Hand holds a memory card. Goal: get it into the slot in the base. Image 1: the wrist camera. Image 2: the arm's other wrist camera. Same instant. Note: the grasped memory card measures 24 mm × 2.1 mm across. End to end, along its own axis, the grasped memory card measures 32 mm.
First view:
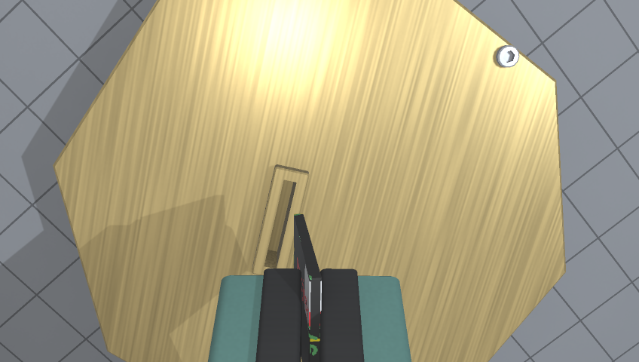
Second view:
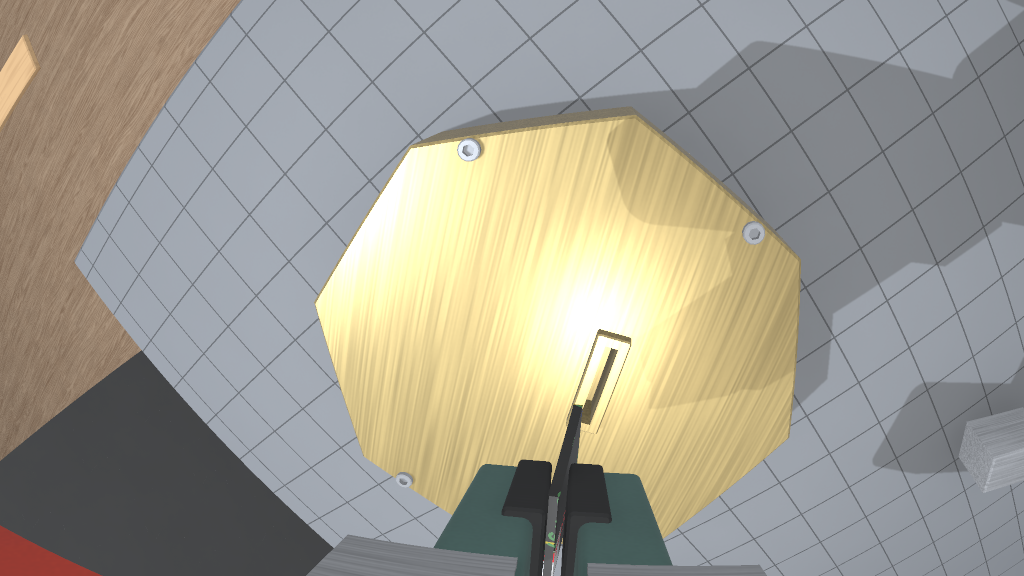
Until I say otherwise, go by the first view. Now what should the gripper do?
Swing the memory card's tail end 4° to the left, pivoting on its leading end. Turn it 13° clockwise, as seen from its tail end. Shift the memory card 4 mm to the left. Then guide it straight in.
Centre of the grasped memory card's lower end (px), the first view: [298, 263]
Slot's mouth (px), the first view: [280, 225]
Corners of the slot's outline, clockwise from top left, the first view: [283, 179], [296, 182], [276, 268], [263, 266]
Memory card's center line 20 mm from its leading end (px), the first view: [307, 307]
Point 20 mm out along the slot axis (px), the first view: [279, 253]
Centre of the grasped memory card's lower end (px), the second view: [574, 447]
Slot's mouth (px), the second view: [597, 387]
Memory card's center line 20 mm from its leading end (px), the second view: [560, 502]
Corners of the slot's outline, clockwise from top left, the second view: [605, 346], [618, 350], [589, 425], [577, 421]
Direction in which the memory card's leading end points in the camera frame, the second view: [0.23, -0.34, 0.91]
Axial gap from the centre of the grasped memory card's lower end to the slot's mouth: 27 mm
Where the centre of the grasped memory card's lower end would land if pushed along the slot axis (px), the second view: [581, 387]
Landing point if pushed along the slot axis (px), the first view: [296, 223]
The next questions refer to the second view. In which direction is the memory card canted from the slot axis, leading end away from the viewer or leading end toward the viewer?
Away
